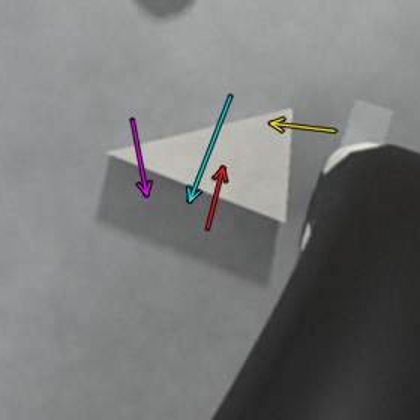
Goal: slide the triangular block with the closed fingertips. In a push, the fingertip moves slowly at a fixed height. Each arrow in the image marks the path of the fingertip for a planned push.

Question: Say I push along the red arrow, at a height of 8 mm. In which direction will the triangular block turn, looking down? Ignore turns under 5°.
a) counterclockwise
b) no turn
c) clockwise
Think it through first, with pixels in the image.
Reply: The push goes from (207, 228) to (222, 168).
In the image, it goes mostly up.
The center of mass is at (226, 161).
The push's line passes through the center of mass.
Pushing up, through the center of mass, slides it with almost no turn.
Answer: b
